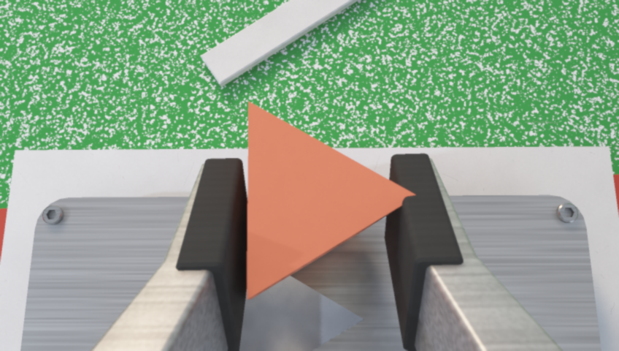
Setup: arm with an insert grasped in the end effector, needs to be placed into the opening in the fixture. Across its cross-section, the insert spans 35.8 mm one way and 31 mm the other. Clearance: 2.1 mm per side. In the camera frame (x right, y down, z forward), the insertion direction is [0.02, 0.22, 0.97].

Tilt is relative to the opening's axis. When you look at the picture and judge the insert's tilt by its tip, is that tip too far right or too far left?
The tip is too far left.

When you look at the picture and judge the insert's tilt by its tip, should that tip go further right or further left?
The tip should go further right.

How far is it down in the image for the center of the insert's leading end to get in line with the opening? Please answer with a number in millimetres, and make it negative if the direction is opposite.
+23.7

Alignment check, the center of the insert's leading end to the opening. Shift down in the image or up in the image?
Down

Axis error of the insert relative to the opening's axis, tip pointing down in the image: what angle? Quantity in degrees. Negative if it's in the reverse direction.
+1

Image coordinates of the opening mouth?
(277, 319)

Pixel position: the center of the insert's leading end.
(287, 233)

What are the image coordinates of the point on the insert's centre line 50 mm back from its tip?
(302, 201)

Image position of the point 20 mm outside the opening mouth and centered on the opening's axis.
(270, 323)

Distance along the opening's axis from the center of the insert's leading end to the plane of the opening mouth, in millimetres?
Can't tell exactly from nearly end-on: probably 0 to 15 mm. A side view would help.

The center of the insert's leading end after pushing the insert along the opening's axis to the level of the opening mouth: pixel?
(289, 236)

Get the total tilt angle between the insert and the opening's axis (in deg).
7 deg
